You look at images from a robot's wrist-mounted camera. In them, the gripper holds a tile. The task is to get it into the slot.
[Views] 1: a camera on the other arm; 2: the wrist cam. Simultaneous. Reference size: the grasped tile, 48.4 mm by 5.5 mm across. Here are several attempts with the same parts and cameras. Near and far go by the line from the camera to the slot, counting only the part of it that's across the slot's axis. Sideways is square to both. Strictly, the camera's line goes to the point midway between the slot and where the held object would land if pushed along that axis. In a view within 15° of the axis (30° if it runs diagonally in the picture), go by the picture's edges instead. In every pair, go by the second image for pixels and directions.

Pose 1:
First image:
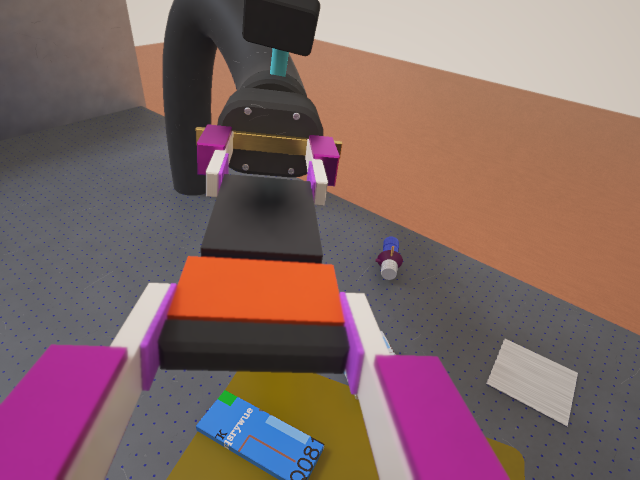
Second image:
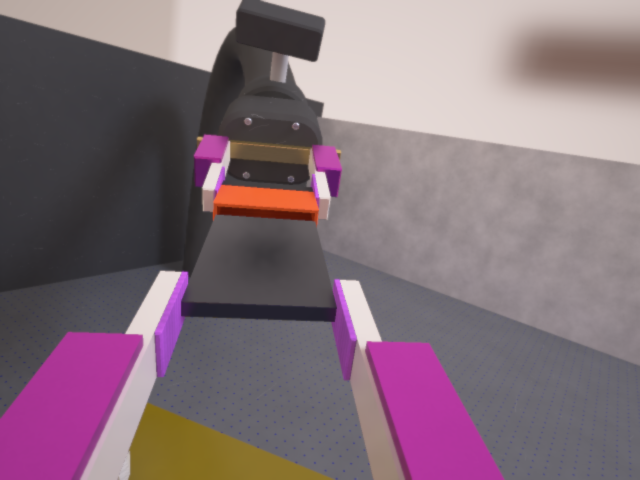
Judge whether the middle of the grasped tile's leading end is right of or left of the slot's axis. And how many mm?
0.0 mm
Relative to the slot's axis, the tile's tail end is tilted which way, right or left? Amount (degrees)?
0°

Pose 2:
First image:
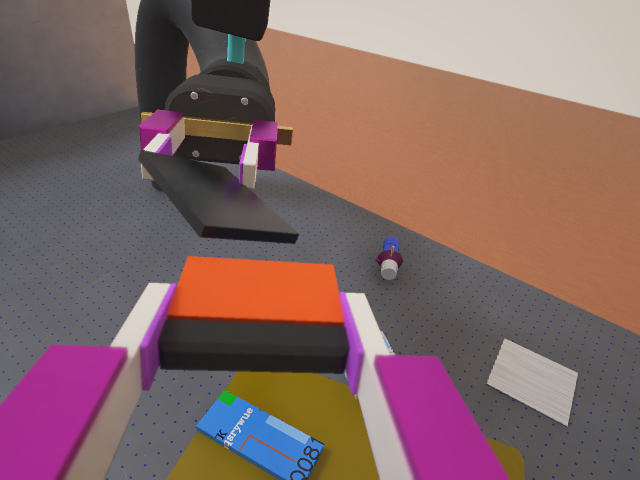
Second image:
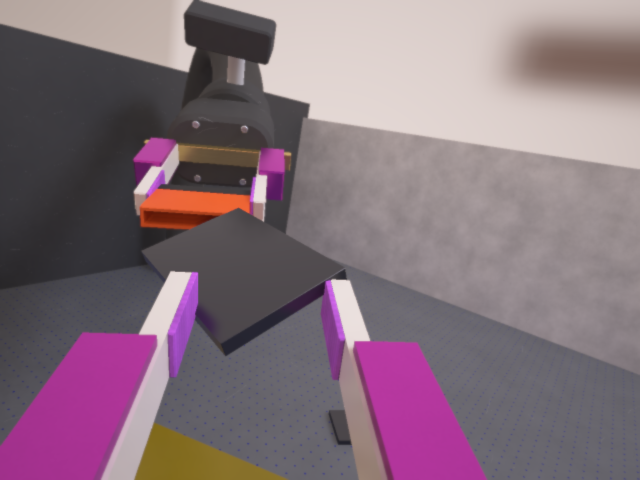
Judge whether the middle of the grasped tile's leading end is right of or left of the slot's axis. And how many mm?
Right, 2.6 mm
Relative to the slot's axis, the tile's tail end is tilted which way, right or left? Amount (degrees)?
Right, 27°

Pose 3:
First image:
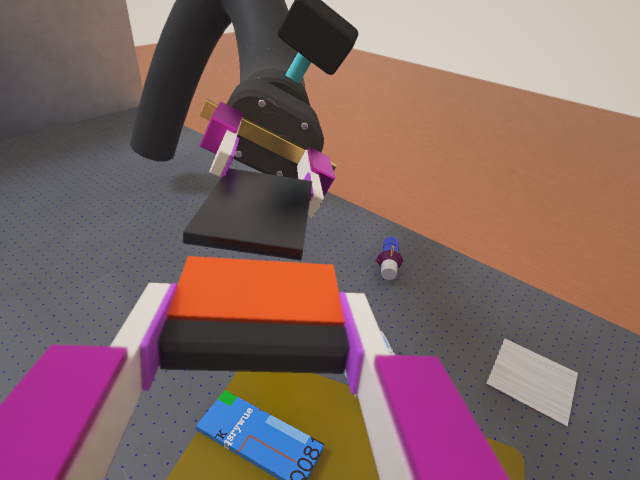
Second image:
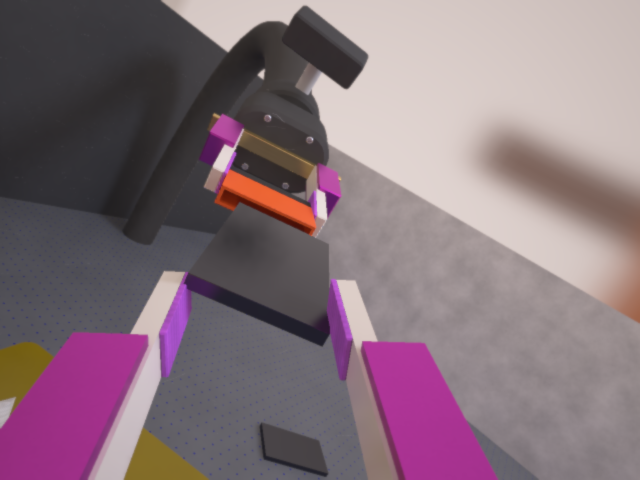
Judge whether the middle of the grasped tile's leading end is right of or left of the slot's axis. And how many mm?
Right, 8.3 mm
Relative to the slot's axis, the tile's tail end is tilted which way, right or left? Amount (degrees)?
Left, 7°

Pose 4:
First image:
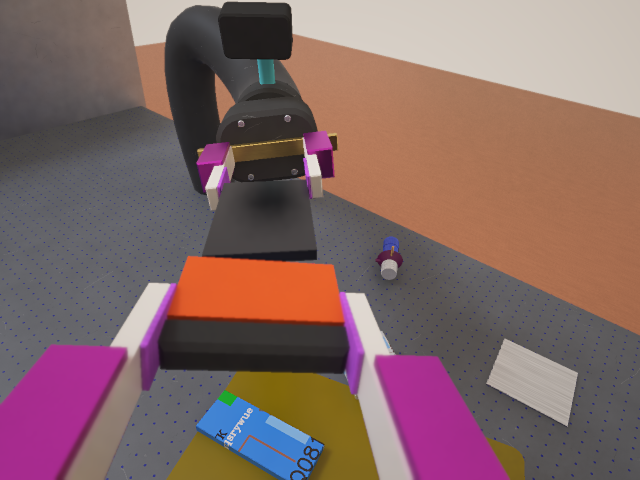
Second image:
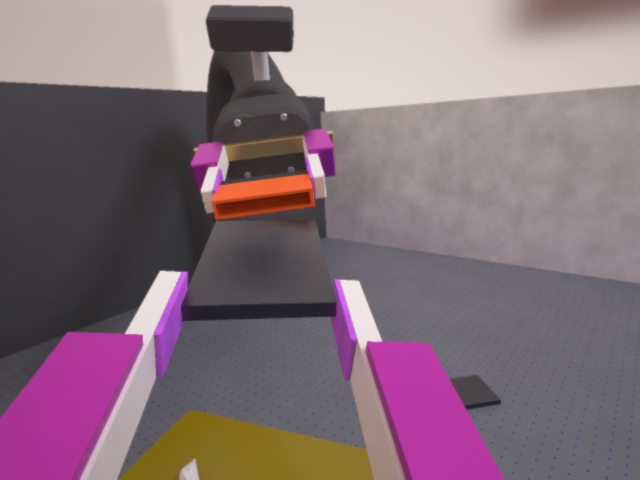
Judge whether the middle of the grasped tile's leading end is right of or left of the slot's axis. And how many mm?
Right, 2.2 mm
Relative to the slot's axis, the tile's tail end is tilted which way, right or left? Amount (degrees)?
0°
